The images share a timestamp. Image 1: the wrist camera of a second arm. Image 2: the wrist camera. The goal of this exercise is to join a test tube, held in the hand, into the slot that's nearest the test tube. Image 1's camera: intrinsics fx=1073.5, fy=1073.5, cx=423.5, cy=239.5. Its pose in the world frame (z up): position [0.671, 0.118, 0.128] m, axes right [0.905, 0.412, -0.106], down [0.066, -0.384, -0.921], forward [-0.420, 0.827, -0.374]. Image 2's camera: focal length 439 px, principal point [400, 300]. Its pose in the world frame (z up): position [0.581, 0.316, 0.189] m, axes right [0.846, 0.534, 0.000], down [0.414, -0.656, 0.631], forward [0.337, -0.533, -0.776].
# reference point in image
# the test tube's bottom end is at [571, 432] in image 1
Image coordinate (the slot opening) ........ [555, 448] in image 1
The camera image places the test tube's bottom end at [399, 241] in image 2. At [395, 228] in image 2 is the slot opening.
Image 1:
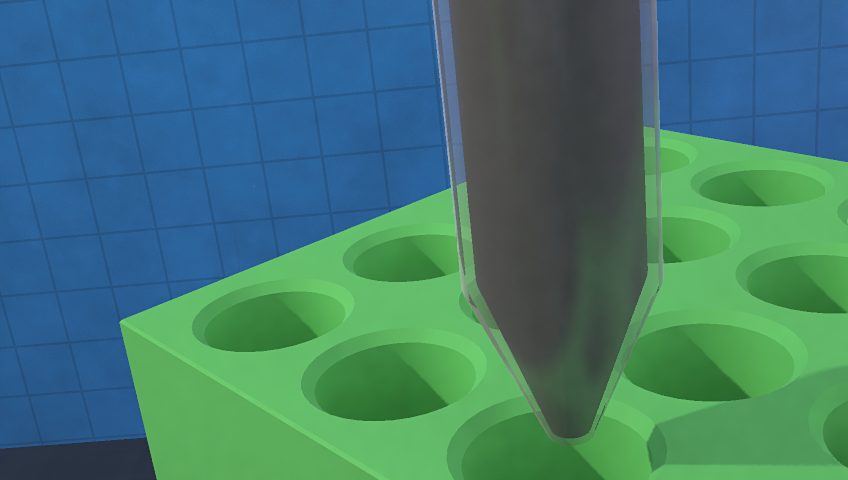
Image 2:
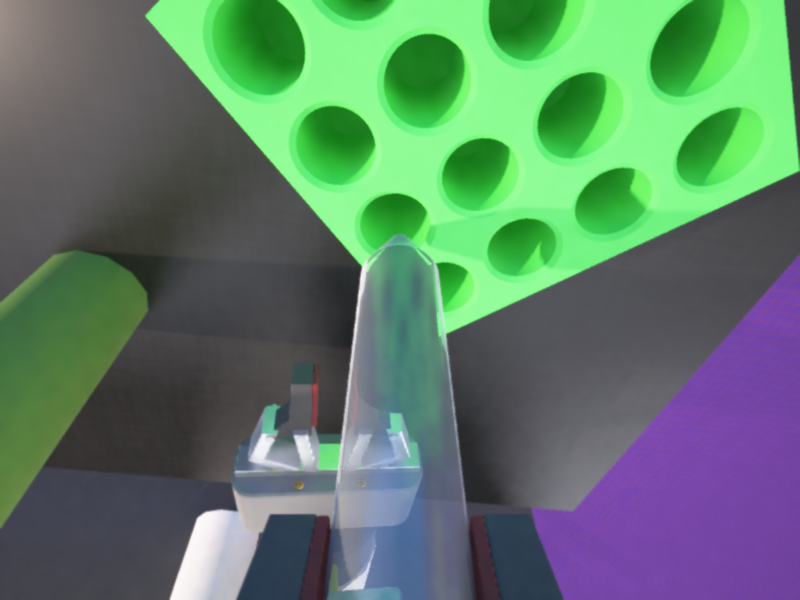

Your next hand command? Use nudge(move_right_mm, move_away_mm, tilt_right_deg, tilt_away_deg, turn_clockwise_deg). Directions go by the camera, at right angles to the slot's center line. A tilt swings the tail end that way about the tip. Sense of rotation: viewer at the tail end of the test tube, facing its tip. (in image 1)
nudge(-2.4, 2.6, 0, 0, 0)
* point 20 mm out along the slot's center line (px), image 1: [546, 325]
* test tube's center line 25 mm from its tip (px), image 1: [560, 270]
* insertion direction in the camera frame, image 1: [0.11, 0.92, 0.37]
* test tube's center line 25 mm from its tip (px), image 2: [399, 280]
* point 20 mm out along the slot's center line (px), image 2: [394, 257]
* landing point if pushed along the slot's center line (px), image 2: [399, 235]
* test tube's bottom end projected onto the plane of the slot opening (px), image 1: [572, 458]
